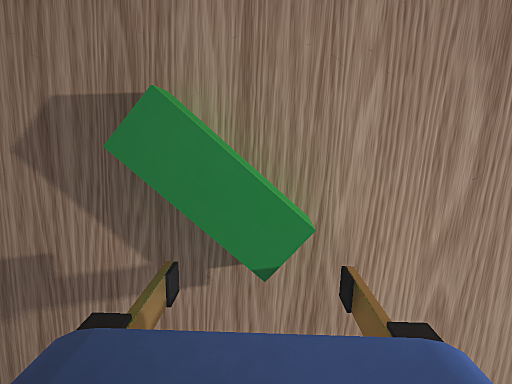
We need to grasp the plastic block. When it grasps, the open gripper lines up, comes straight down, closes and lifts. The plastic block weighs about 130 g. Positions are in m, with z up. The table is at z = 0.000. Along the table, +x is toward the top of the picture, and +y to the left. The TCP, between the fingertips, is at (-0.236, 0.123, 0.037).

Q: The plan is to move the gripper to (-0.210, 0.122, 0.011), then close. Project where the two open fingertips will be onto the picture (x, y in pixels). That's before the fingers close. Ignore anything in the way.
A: (191, 218) and (334, 221)

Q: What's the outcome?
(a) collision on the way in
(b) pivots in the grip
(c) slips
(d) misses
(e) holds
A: a
